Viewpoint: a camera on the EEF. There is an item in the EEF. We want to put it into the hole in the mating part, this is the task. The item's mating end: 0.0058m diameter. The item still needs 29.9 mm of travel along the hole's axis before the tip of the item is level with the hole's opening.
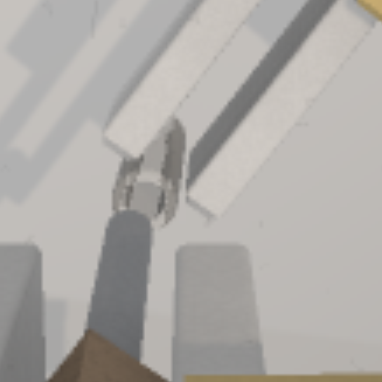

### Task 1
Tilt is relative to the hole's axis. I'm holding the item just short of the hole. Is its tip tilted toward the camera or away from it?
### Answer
Away from the camera.

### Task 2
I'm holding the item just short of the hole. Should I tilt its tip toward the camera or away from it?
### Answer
Toward the camera.

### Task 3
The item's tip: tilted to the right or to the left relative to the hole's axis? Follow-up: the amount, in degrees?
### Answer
left, 1°

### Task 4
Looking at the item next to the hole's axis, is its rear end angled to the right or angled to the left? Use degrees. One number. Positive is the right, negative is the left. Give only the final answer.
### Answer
+1

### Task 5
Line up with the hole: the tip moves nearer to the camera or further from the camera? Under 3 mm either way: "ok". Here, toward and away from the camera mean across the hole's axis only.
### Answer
further

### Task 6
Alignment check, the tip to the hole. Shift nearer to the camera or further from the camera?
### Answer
further
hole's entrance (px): [144, 202]
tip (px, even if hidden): [129, 230]
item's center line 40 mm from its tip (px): [108, 366]
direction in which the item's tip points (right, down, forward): [0.03, -0.18, 0.98]
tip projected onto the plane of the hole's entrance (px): [146, 158]
